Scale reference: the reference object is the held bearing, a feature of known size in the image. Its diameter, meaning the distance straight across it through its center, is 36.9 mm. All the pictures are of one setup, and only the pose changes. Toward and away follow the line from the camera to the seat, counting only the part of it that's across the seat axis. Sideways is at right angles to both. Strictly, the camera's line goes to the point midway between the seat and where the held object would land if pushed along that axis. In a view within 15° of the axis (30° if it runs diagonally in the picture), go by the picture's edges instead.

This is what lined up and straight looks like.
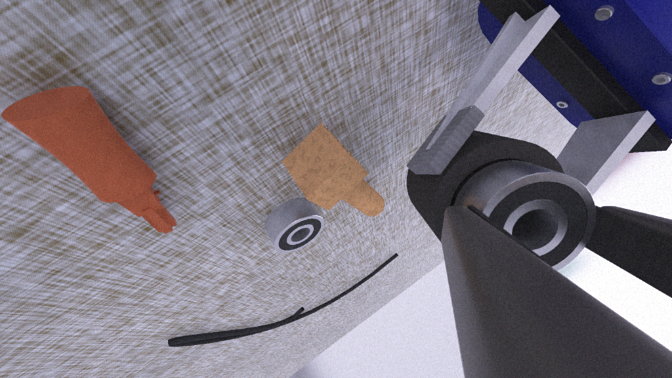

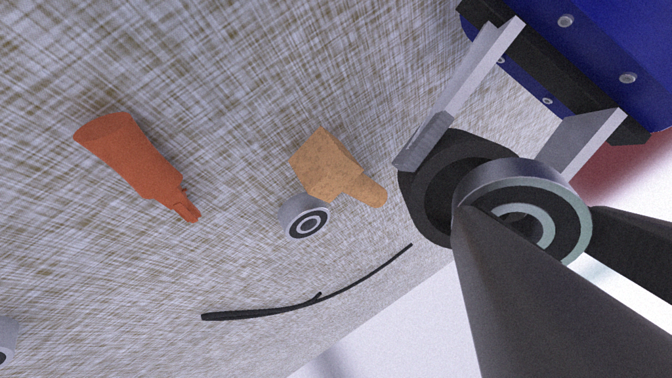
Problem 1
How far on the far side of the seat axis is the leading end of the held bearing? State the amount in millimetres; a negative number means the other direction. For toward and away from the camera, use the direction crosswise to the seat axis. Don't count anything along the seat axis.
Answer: 2.4
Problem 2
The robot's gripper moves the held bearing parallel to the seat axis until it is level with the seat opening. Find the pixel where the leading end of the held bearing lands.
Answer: (487, 190)
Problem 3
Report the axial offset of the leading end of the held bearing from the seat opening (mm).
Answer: 16.1 mm

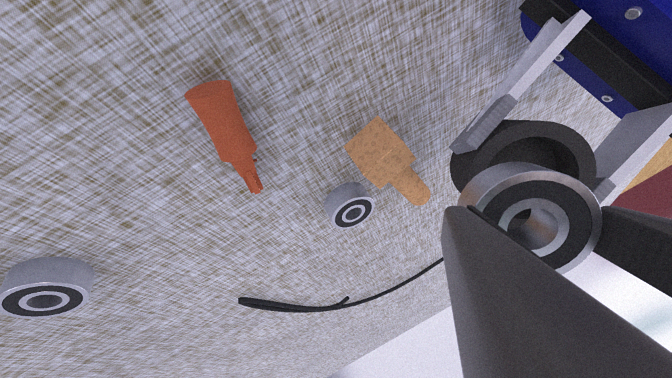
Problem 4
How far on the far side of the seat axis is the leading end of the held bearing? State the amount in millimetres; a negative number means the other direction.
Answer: -11.3
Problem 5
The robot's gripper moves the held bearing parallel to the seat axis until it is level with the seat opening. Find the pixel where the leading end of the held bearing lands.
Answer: (486, 192)
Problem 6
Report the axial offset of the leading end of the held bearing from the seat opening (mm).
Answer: 25.5 mm
